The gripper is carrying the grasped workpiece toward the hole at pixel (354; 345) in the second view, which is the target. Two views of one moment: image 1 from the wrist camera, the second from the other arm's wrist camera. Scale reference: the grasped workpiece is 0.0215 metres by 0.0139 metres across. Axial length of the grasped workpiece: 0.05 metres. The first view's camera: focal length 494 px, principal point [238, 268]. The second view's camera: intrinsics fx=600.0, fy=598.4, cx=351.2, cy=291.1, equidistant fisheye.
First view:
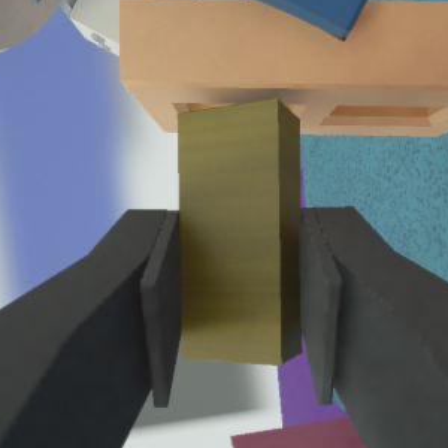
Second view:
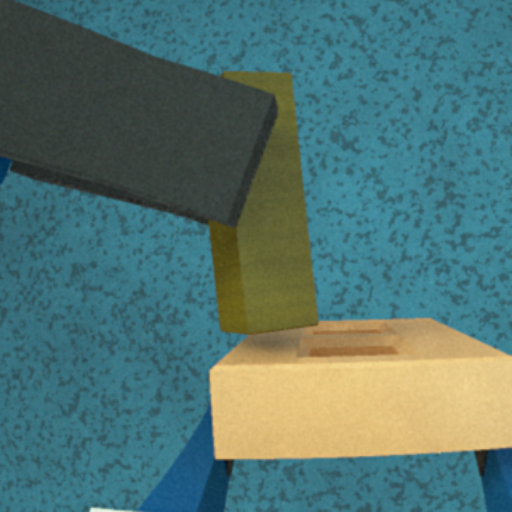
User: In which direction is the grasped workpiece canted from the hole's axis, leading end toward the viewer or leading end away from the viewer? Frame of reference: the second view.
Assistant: Toward
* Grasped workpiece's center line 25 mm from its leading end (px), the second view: [252, 205]
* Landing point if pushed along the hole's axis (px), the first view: [240, 96]
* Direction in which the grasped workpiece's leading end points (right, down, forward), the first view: [-0.01, -1.00, -0.01]
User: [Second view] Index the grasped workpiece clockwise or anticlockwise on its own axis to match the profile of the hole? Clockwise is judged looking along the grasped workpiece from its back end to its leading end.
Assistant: Clockwise
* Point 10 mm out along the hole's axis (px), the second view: [353, 295]
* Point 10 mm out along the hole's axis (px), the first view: [238, 157]
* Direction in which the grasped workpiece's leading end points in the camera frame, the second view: [0.11, 0.99, 0.01]
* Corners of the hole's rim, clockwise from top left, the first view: [181, 105], [297, 107], [289, 123], [190, 121]
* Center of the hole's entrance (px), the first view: [239, 114]
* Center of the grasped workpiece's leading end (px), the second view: [266, 329]
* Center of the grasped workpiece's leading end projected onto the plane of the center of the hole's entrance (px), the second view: [267, 347]
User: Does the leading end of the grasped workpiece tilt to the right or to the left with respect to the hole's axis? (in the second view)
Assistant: Right
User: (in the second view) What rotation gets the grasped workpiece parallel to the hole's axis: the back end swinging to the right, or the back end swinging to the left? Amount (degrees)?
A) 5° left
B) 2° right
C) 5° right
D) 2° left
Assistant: C
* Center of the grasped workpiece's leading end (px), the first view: [239, 115]
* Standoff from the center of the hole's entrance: 3.7 mm
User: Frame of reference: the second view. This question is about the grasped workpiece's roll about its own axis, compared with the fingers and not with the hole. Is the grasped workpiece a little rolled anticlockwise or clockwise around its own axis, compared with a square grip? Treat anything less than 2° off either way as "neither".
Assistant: Anticlockwise
